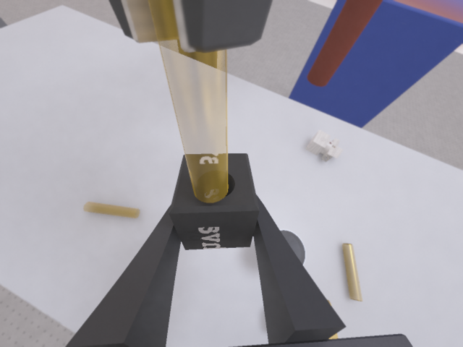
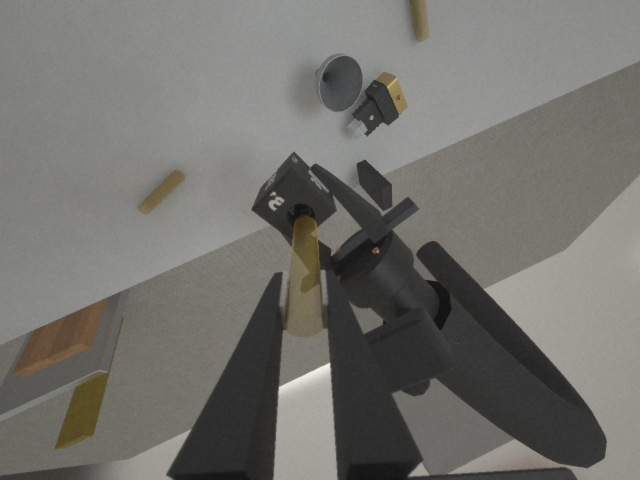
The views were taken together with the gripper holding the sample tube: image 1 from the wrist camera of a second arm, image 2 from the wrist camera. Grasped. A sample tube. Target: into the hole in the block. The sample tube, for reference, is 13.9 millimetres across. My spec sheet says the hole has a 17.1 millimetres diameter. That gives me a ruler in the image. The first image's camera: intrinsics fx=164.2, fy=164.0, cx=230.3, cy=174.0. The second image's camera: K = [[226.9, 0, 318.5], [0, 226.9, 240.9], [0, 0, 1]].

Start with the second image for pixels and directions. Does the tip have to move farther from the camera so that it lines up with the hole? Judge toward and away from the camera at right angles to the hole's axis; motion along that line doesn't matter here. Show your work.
The second image: tip at (305, 225), hole at (300, 216)
The first image: tip at (211, 190), hole at (215, 183)
Let g be the gap along the axis, d the offset away from the second image's camera, and s the offset to the right in the second image
s ≈ 2.8 mm
In the second image it looks 5.3 mm out along the axis: 0.47 g + 0.88 d - 0.02 s = 5.3
In the first image it looks -2.7 mm out along the axis: 0.67 g - 0.47 d - 0.57 s = -2.7
Solving: g = 1.9 mm, d = 5.1 mm
=> no
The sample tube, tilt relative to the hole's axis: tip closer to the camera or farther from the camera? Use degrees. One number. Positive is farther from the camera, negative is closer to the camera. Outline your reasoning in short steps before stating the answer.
Tip at (305, 225)
50 mm back along its center line: (304, 285)
If it were straight, that would be at (305, 284)
The difference has a component of 0.8 px farther from the camera
At about 1.67 px/mm, that's 0.8 / 1.67 = 0.5 mm
Its back end leans asin(0.5 / 50) = 1° that way, so its tip points closer to the camera
=> -1
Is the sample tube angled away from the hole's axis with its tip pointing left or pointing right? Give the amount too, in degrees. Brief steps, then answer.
Tip at (305, 225)
50 mm back along its center line: (304, 285)
If it were straight, that would be at (305, 284)
The difference has a component of 1.2 px left
At about 2.33 px/mm, that's 1.2 / 2.33 = 0.5 mm
Its back end leans asin(0.5 / 50) = 1° that way, so its tip points right
=> 1° right
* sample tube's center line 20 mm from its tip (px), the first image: (206, 150)
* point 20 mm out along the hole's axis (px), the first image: (213, 145)
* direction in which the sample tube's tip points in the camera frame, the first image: [-0.01, 0.71, 0.70]
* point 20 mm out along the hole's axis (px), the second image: (300, 234)
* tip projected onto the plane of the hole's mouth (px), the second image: (305, 223)
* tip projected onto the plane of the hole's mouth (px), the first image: (211, 193)
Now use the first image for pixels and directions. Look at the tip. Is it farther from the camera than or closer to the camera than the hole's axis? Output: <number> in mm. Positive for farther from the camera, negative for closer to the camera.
-5.3
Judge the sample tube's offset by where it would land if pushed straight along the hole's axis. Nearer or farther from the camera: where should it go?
farther
